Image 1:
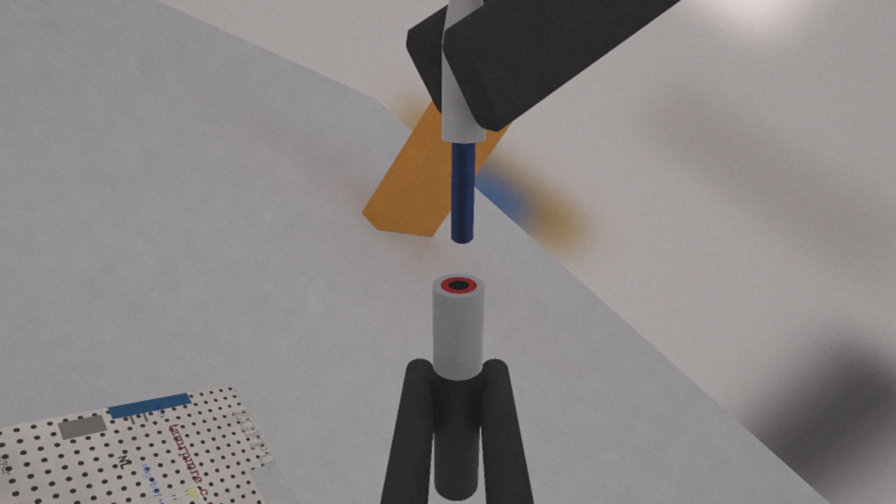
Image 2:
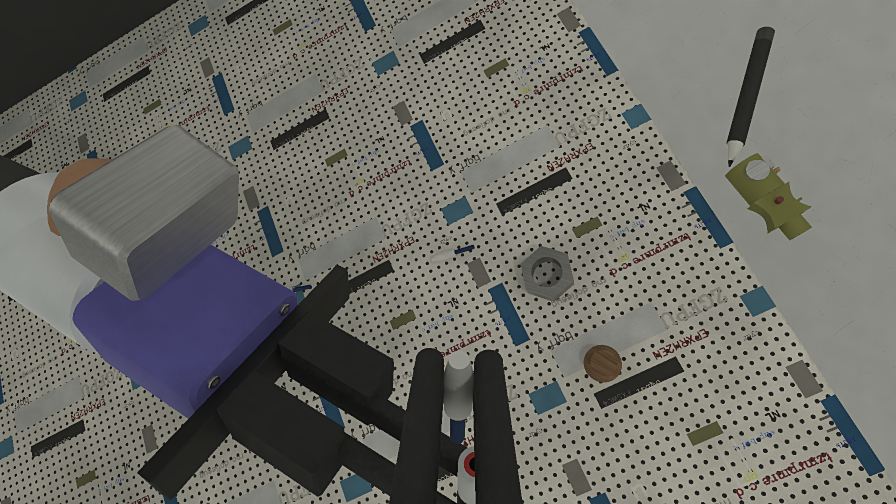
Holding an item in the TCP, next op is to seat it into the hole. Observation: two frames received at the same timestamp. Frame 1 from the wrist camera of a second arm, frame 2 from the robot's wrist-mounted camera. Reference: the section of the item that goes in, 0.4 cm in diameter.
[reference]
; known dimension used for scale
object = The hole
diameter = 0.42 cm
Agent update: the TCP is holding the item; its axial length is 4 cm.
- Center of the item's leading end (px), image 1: (462, 241)
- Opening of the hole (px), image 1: (458, 285)
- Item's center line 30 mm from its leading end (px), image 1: (464, 60)
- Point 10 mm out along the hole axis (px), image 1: (459, 238)
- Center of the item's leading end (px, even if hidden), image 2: (457, 437)
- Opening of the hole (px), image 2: (476, 464)
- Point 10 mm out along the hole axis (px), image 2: (477, 450)
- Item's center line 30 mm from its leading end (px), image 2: (458, 382)
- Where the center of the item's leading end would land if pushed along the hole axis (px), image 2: (456, 455)
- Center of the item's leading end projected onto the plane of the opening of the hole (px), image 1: (461, 300)

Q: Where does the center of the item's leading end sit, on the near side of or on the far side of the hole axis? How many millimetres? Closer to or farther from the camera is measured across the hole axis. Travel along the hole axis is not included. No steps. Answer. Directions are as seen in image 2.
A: Far side, 2.1 mm

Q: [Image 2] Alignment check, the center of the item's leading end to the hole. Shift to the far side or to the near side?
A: Near side

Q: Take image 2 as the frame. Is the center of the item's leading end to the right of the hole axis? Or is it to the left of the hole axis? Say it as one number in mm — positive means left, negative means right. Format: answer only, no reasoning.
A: 5.7

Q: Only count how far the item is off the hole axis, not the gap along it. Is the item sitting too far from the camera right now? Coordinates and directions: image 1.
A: No

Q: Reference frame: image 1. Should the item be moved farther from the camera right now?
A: Yes
